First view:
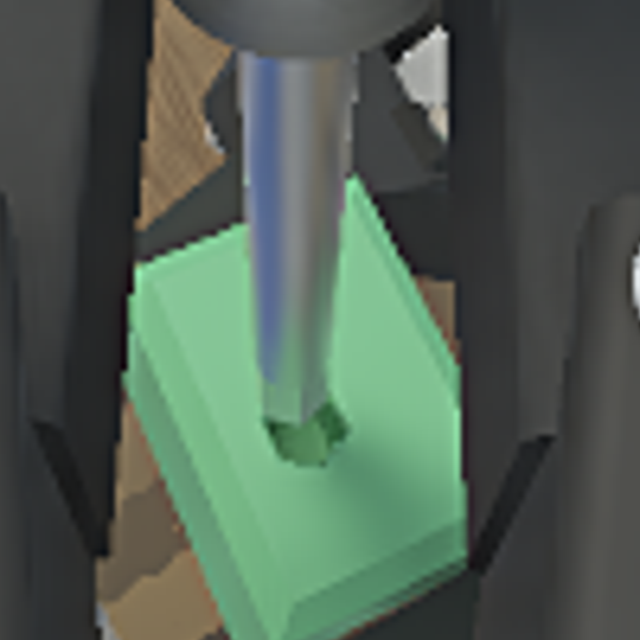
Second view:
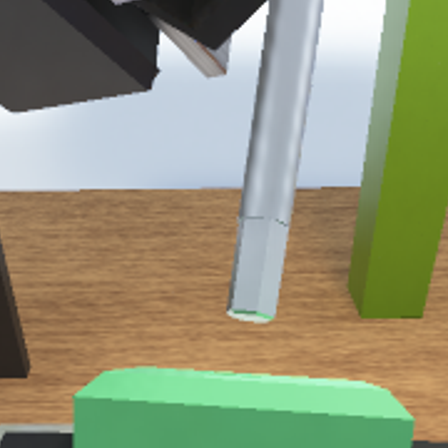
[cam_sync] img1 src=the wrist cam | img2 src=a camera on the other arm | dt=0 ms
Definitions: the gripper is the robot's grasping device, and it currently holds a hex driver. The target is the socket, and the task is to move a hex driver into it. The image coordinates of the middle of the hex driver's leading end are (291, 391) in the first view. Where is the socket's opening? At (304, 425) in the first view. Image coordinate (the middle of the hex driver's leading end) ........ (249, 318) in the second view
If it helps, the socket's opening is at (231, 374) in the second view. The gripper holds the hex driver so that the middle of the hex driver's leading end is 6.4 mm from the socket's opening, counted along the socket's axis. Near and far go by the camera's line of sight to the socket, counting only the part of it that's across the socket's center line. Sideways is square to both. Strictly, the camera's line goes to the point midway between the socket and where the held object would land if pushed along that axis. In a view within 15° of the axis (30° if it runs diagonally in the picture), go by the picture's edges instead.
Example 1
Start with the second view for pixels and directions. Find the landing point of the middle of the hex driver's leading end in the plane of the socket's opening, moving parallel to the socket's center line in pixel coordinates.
(245, 375)
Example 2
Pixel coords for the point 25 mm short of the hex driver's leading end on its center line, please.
(285, 78)
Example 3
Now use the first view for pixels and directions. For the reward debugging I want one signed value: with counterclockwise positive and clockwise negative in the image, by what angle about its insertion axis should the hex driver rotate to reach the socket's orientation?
13°
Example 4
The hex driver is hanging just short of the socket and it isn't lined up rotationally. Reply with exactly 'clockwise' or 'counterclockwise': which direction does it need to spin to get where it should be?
counterclockwise
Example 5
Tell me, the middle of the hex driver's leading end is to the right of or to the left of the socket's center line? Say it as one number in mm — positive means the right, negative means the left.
-2
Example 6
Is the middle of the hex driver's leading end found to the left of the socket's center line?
Yes
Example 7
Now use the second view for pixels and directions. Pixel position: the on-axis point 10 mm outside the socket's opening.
(236, 281)
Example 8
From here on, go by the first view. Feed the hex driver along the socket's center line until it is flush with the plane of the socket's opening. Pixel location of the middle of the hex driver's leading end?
(280, 413)
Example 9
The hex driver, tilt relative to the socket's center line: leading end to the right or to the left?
Right
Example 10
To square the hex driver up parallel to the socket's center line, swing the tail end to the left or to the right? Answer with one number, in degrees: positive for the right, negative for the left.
+7
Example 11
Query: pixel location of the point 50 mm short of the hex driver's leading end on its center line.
(297, 95)
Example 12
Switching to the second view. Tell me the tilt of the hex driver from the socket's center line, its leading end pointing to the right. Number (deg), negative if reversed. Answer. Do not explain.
-5
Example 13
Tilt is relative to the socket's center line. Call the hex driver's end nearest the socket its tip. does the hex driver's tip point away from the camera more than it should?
no
